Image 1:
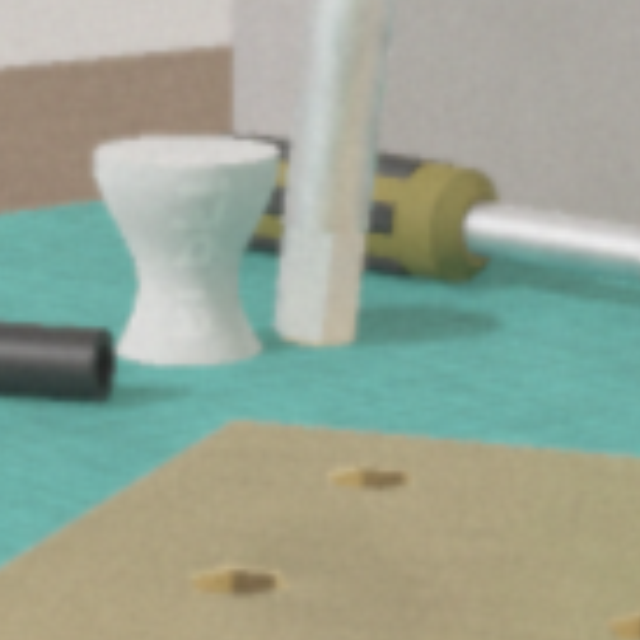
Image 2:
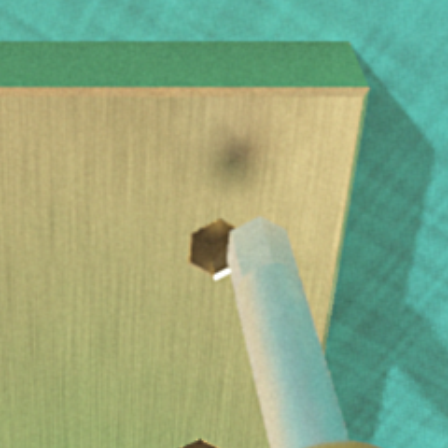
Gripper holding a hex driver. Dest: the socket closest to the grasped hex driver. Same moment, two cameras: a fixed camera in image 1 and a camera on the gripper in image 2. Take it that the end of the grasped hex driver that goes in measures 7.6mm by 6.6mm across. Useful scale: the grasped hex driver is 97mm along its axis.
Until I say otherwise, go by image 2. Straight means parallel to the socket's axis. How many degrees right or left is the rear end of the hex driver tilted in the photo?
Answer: 2° right.
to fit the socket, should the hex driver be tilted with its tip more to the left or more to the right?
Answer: right
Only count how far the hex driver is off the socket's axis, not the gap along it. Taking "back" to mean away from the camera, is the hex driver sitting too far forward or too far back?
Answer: too far forward
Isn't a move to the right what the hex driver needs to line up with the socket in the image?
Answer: No
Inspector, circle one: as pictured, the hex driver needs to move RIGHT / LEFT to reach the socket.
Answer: Left
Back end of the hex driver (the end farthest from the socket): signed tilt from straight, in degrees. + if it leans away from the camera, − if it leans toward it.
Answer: 6°
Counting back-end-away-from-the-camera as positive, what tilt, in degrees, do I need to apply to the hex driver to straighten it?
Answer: -6 degrees
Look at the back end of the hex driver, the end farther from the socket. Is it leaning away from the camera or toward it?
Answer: Away
